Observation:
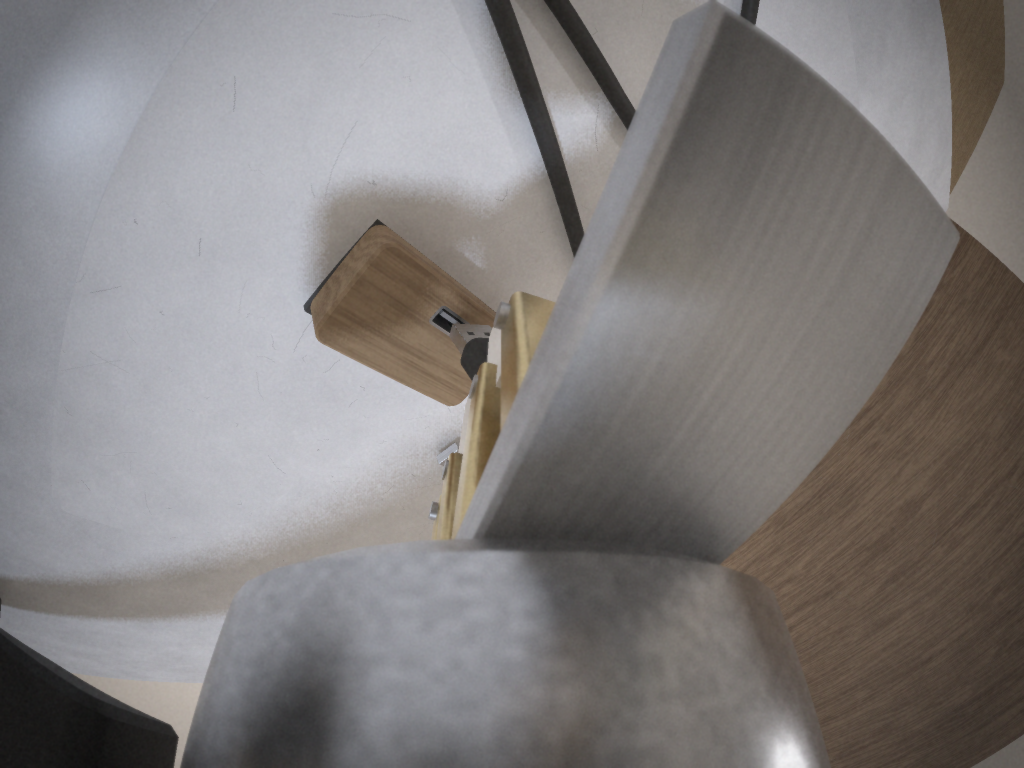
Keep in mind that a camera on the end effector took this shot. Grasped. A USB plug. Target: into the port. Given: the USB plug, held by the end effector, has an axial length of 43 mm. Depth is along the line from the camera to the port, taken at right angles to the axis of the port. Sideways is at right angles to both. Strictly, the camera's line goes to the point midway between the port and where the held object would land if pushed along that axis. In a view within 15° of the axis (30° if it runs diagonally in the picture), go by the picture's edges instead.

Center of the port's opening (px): [451, 324]
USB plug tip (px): [469, 330]
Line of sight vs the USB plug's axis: 38°
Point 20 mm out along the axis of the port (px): [479, 364]
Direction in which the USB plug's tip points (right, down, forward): [-0.45, -0.59, 0.67]
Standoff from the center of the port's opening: 3.7 mm
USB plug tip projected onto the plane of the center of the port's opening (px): [464, 324]
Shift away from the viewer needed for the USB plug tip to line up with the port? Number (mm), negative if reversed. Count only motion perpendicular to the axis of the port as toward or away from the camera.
-2.8
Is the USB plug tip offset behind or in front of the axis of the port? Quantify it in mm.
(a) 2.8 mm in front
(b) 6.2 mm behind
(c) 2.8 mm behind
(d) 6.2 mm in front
c
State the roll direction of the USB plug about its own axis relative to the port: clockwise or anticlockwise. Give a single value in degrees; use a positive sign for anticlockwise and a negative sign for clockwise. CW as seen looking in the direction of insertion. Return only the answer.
+30
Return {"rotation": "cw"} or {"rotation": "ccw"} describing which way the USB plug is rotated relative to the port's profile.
{"rotation": "ccw"}
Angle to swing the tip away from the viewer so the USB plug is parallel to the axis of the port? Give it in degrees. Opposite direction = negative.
-3
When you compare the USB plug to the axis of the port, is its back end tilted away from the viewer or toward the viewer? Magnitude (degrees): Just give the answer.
3° toward
